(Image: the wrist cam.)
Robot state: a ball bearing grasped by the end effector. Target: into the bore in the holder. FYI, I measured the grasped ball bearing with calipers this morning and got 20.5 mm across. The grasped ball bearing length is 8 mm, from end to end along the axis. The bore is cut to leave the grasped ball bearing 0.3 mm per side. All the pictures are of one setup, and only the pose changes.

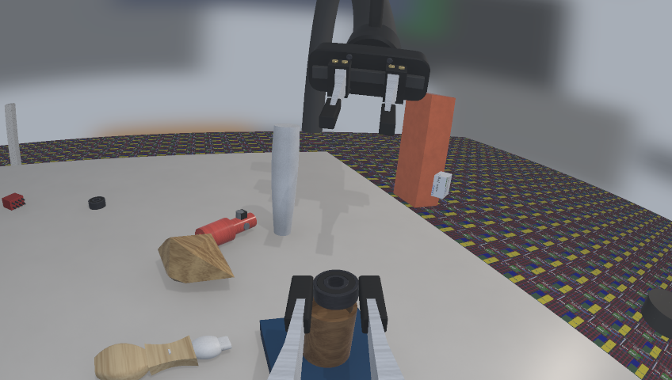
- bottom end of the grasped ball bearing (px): (336, 295)
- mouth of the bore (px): (330, 304)
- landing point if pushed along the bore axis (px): (334, 305)

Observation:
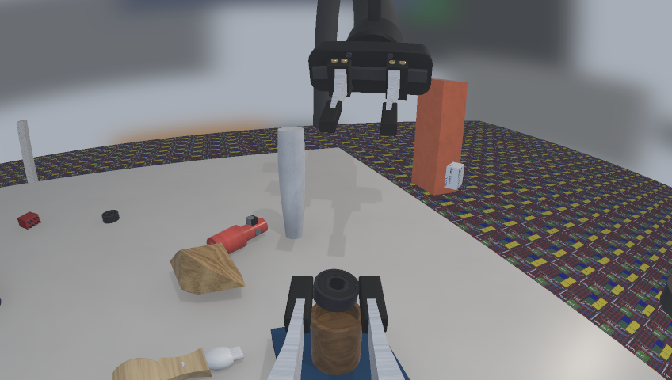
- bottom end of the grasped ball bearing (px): (334, 295)
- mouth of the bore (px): (336, 313)
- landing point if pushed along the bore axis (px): (334, 309)

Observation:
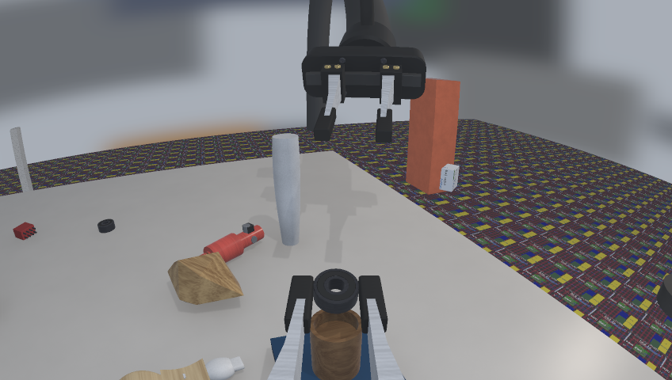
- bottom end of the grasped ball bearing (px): (335, 295)
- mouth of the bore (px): (336, 323)
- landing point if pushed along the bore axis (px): (335, 316)

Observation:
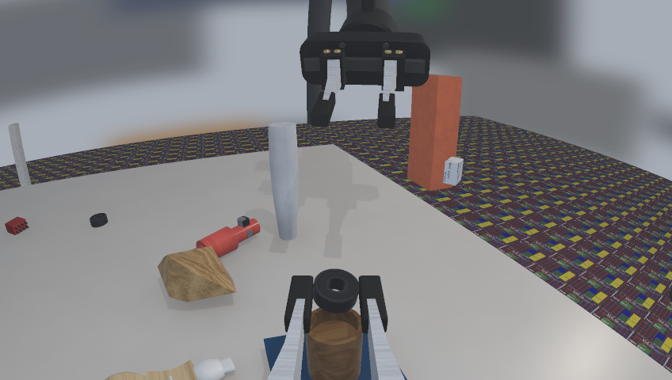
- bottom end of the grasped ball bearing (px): (334, 295)
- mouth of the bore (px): (334, 323)
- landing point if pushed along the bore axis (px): (334, 299)

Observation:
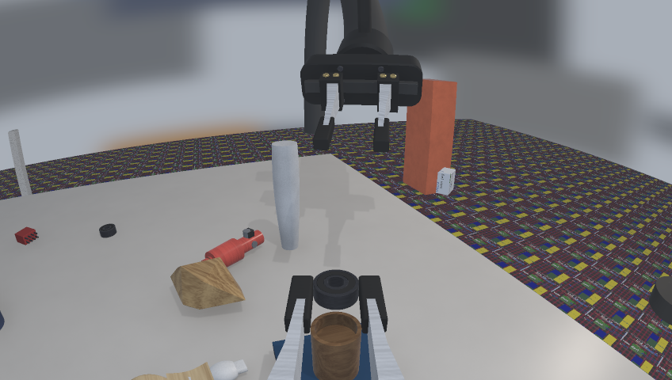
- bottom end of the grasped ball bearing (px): (336, 295)
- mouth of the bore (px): (336, 327)
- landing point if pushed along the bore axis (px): (336, 327)

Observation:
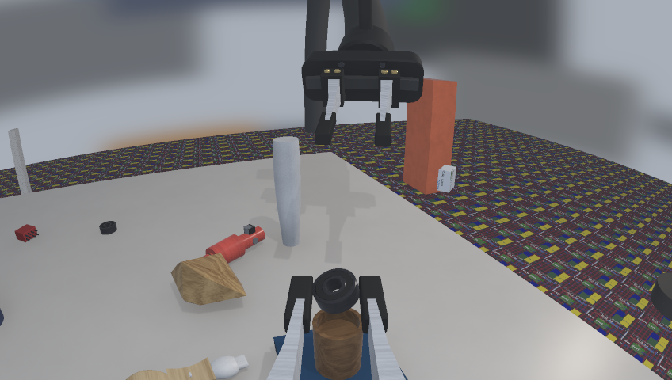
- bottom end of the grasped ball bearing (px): (338, 295)
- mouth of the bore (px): (338, 321)
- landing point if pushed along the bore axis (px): (338, 321)

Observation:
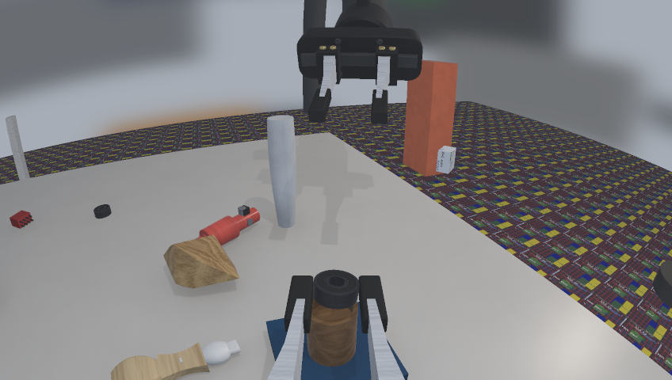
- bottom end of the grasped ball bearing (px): (335, 295)
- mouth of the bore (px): (331, 306)
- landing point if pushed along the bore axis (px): (335, 306)

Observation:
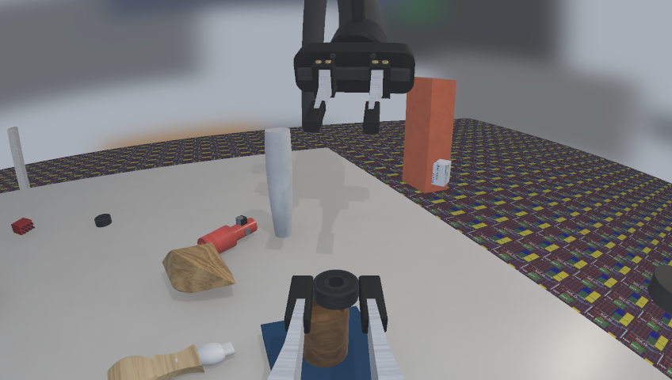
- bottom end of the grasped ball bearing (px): (336, 295)
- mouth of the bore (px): (323, 306)
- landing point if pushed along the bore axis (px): (336, 311)
